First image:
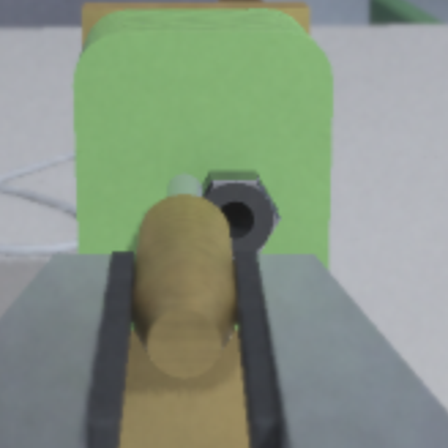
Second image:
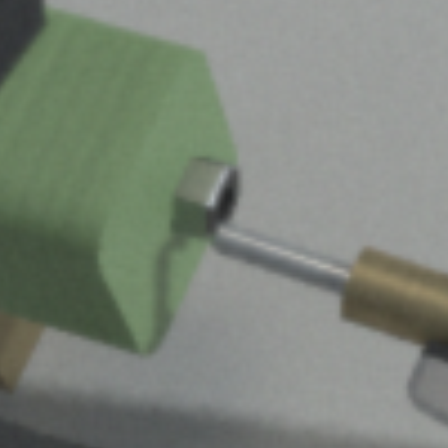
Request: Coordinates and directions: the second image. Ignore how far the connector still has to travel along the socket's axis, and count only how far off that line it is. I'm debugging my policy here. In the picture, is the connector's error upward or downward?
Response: Downward
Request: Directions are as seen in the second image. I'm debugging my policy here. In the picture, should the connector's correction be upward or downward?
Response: Upward
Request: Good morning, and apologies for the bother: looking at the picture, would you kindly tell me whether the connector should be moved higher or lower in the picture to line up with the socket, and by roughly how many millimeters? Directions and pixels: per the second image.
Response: Higher, by 3.9 mm
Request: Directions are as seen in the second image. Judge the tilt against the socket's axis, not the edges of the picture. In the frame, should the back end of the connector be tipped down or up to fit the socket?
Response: up
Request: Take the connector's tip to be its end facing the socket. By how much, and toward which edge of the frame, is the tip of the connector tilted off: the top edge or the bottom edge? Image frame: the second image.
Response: 2.1° toward the top edge
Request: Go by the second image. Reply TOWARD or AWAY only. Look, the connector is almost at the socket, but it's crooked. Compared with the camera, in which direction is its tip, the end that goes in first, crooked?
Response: TOWARD
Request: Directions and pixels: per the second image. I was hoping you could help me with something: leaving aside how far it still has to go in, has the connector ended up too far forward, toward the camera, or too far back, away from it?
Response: forward
